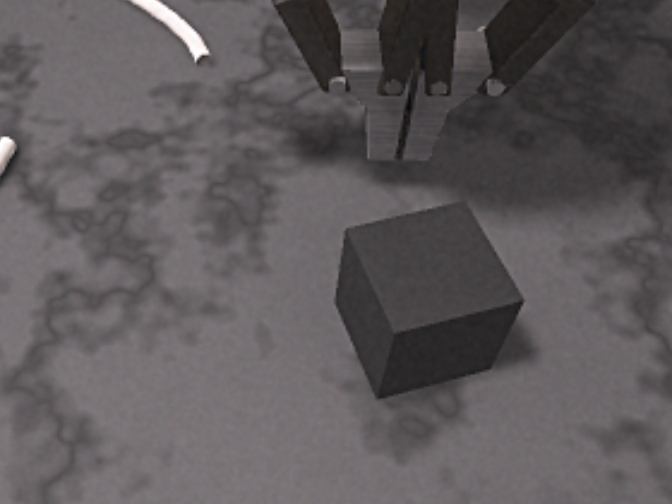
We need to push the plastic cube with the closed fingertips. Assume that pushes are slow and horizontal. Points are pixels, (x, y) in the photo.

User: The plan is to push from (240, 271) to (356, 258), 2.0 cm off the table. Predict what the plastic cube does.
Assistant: It slides, and turns clockwise by about 20° (seen from above).
